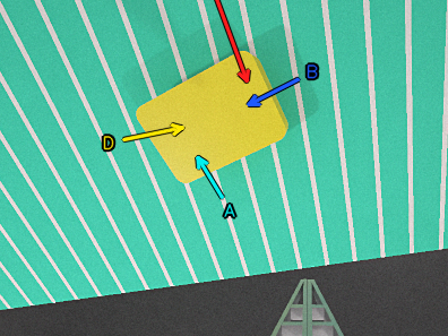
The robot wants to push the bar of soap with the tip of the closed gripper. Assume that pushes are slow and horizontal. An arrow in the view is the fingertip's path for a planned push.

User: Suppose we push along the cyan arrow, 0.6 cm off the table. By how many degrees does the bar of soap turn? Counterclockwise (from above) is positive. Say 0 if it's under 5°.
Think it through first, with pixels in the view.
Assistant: The push goes from (222, 197) to (197, 157).
In the view, it goes mostly up.
The center of mass is at (217, 121).
The push's line passes left of the center of mass.
Pushing up, left of the center of mass, turns it clockwise.
Answer: -15
